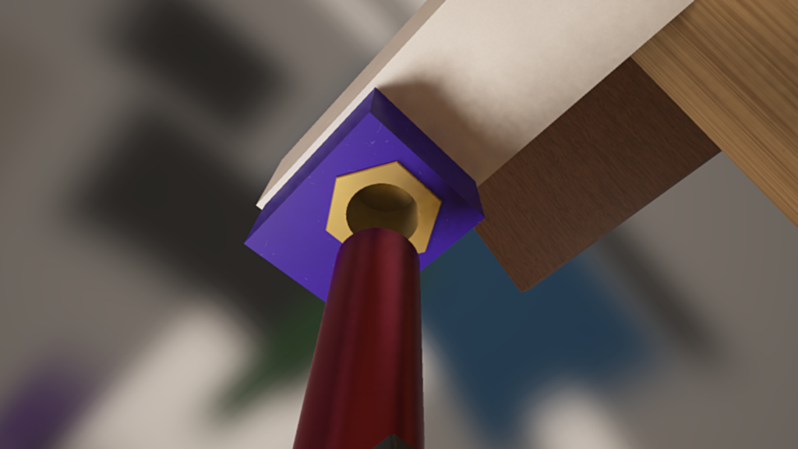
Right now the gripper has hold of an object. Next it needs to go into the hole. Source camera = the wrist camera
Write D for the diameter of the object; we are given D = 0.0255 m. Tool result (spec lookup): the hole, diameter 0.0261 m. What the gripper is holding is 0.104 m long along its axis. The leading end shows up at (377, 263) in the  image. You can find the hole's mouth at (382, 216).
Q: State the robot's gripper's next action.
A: It's lined up and straight, so push it straight in.
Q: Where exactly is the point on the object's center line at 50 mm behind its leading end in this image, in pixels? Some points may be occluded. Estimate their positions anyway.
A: (364, 394)
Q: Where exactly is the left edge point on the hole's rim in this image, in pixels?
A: (345, 213)
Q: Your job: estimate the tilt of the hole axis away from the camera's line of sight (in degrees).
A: 29 degrees
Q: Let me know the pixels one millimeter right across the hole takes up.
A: 2.8
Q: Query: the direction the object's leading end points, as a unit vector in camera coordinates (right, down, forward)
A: [0.02, -0.50, 0.86]
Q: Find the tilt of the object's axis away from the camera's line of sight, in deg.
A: 35 degrees
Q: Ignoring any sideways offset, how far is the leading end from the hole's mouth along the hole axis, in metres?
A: 0.0292 m
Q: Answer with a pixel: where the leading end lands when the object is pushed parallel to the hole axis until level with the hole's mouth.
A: (382, 216)
